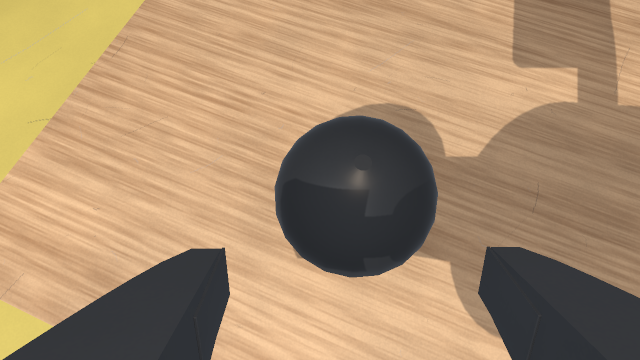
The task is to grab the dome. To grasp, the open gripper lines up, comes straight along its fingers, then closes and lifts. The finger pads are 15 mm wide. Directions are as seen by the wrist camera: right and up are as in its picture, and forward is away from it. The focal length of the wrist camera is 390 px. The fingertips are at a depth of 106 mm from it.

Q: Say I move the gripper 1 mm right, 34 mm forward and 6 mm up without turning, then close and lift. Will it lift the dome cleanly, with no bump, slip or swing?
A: No.

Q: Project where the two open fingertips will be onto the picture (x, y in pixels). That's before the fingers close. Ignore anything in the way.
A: (251, 233) and (443, 232)

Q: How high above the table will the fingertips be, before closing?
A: 12 mm
